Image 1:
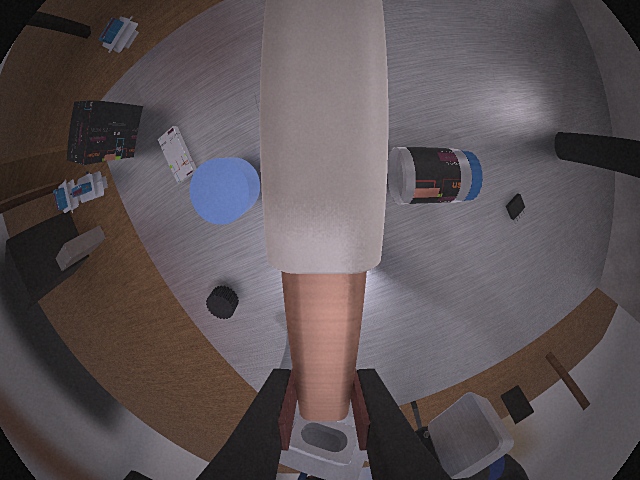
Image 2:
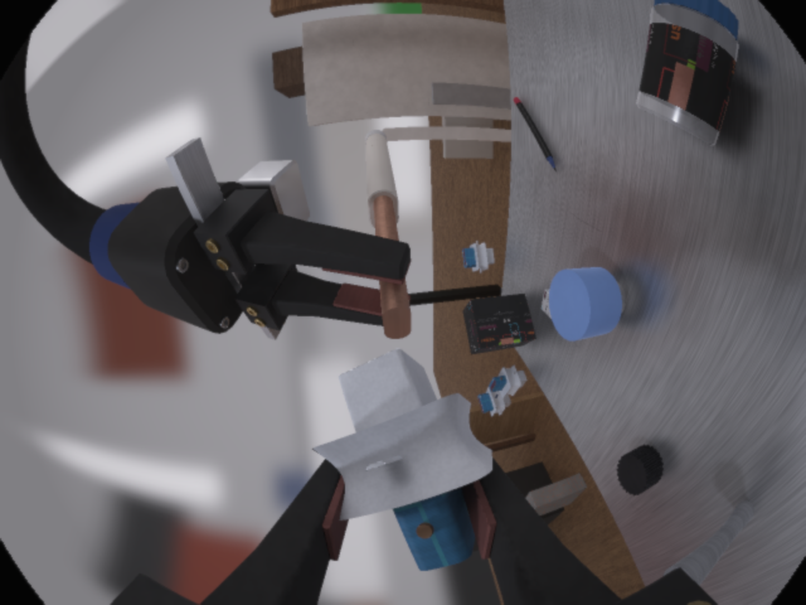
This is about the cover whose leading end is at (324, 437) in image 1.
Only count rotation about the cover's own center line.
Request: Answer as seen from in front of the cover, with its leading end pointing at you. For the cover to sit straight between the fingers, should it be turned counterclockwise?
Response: yes

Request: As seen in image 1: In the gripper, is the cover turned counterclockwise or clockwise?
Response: clockwise

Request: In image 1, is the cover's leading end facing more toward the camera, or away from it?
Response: toward
